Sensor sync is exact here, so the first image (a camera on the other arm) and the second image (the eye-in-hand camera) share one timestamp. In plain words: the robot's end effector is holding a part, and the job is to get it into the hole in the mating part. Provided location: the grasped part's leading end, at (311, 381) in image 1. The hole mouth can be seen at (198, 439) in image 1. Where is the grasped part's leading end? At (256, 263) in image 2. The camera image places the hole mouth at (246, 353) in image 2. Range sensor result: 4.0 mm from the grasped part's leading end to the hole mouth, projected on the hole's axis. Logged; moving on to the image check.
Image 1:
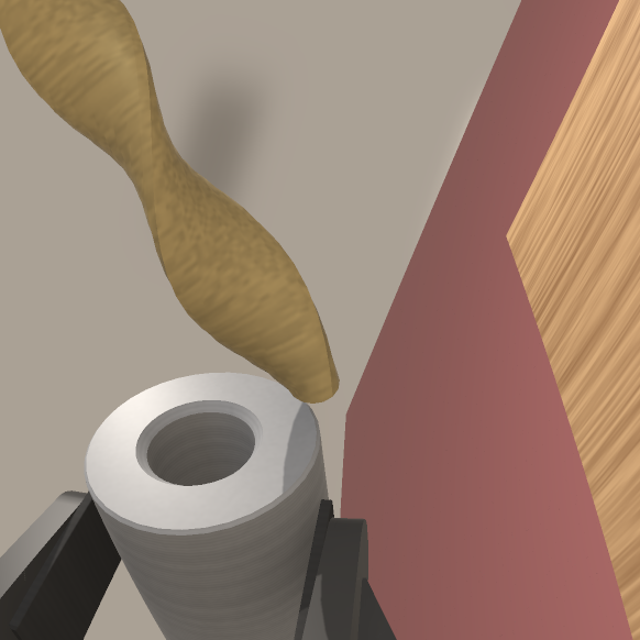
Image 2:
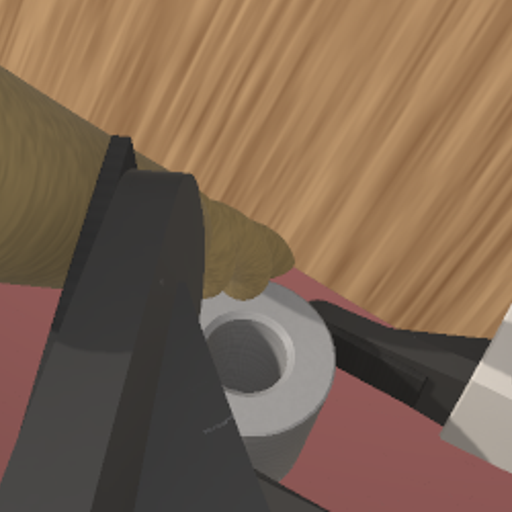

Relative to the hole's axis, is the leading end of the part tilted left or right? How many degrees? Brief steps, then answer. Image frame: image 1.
Leading end at (311, 381)
30 mm back along its center line: (150, 159)
If it were straight, that would be at (290, 112)
The difference has a component of 144.2 px left
At about 10.3 px/mm, that's 144.2 / 10.3 = 14.0 mm
Its rear end leans asin(14.0 / 30) = 28° that way, so its leading end points right
=> right, 28°
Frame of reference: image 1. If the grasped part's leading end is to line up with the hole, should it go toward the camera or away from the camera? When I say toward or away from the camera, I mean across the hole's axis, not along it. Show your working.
Image 1: leading end at (311, 381), hole at (198, 439)
Image 2: leading end at (256, 263), hole at (246, 353)
Let g be the gap along the axis, d the offset away from image 1's camera, and s the offset to the right in image 1
s ≈ 14.0 mm
In image 1 it looks 3.2 mm out along the axis: 0.78 g + 0.62 d - 0.08 s = 3.2
In image 2 it looks -2.2 mm across the axis (right is positive): -1.0 d - 0.03 s = -2.2
Solving: g = 4.1 mm, d = 1.8 mm
=> toward
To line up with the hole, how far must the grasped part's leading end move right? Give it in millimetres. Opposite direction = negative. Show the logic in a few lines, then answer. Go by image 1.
Leading end at (311, 381), hole at (198, 439)
Gap along the axis ≈ 4.0 mm
Pushed straight in, it lands at (315, 409)
Its miss has a component of 120.7 px right
Scale that way ≈ 8.62 px/mm
Offset = 120.7 / 8.62 = 14.0 mm
=> -14.0
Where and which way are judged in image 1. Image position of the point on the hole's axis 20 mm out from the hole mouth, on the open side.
(161, 277)
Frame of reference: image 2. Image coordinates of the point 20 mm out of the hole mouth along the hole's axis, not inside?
(261, 299)
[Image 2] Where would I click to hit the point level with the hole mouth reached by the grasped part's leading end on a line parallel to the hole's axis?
(253, 274)
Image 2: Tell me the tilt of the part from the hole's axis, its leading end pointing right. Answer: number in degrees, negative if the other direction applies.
8
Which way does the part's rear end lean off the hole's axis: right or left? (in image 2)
left
